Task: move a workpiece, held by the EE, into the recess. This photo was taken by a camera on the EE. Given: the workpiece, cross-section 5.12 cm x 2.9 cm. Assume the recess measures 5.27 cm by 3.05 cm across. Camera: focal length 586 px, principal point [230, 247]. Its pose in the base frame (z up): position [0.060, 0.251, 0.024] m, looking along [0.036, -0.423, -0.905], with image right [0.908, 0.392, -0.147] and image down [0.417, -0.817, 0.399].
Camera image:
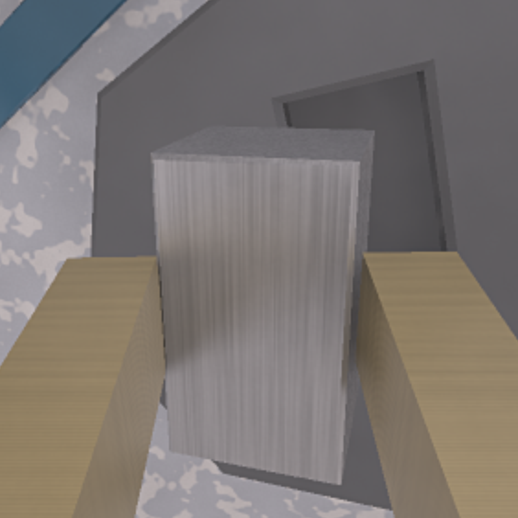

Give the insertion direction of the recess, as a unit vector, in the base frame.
[0.00, 0.00, -1.00]
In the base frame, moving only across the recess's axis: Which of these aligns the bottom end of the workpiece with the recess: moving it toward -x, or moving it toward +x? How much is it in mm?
+x, 14.7 mm
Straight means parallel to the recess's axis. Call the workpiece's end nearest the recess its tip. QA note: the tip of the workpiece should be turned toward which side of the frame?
Left
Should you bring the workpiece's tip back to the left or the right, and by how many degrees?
The left, 8°
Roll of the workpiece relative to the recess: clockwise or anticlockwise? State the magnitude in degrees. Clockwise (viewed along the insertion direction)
clockwise, 13°
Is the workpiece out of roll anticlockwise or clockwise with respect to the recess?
clockwise
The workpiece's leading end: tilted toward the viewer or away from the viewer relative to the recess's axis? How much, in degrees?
away, 4°
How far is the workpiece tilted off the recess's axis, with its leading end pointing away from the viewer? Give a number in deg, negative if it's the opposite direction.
4
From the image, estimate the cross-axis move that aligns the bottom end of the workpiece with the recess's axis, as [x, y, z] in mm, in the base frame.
[14.7, 9.5, 0.0]
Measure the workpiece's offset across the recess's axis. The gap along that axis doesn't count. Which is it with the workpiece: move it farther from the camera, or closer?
Move it closer to the camera, 1.1 mm.
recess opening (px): [371, 203]
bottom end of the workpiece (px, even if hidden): [288, 262]
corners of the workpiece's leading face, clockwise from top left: [216, 129], [369, 134], [354, 385], [222, 366]
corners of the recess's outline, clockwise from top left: [281, 105], [425, 71], [453, 293], [327, 312]
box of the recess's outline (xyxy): [281, 71, 453, 312]
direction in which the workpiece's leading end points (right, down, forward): [0.29, -0.33, 0.90]
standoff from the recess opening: 28.7 mm
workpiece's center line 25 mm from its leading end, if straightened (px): [278, 332]
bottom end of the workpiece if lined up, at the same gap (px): [382, 254]
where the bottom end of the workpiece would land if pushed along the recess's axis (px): [295, 211]
